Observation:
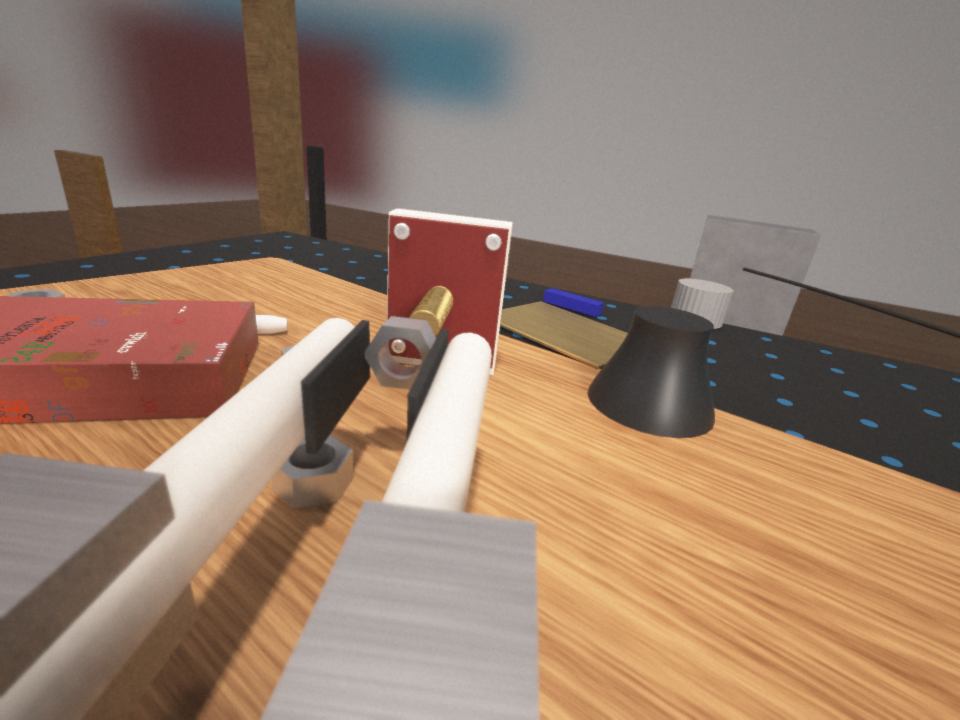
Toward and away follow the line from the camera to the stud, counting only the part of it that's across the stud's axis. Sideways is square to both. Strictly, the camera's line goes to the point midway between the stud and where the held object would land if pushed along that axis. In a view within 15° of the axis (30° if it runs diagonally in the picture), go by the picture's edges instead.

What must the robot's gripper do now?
Tilt the held hex nut's tail end 2° to the right, pivoting on its leading end. Move the held hex nut 1.1 mm away from the viewer. Then slide it straight on.
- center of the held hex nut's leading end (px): (408, 347)
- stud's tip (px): (423, 325)
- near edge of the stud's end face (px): (431, 313)
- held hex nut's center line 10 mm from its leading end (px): (400, 358)
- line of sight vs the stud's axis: 23°
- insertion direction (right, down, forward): [0.09, -0.41, 0.91]
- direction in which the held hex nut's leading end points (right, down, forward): [0.10, -0.36, 0.93]
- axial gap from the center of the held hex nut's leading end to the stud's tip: 24.1 mm
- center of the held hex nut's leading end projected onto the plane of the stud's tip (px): (424, 322)
